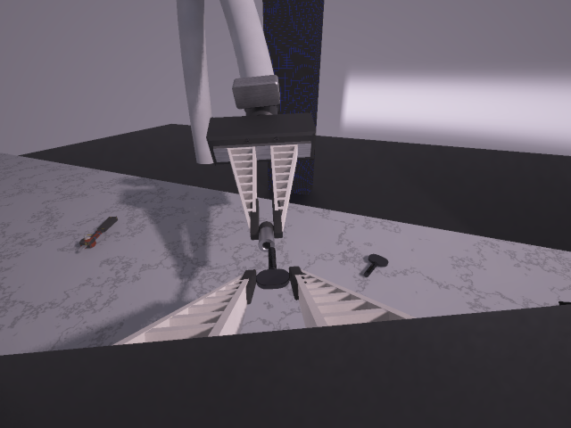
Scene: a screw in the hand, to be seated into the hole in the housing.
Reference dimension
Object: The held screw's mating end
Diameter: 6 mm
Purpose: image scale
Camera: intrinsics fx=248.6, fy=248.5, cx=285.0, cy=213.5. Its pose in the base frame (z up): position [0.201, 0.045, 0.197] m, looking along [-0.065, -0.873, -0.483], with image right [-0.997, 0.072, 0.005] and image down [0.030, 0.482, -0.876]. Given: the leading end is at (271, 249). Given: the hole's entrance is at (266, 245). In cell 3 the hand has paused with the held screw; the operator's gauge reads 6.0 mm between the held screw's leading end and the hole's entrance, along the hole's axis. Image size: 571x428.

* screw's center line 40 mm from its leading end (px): (273, 284)
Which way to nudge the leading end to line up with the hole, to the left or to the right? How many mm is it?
left, 4 mm
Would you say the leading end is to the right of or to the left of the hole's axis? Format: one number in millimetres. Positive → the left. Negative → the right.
-4
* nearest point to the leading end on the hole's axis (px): (266, 250)
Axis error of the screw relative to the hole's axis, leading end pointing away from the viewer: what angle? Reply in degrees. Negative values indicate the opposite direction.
0
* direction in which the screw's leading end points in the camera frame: [-0.07, -0.46, 0.89]
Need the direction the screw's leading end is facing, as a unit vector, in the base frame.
[0.00, -1.00, -0.03]
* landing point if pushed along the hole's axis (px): (271, 245)
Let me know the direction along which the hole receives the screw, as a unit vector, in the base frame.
[0.00, -1.00, -0.03]
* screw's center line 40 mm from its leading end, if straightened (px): (273, 284)
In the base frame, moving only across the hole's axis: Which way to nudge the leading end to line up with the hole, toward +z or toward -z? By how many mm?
0 mm
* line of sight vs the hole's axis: 35°
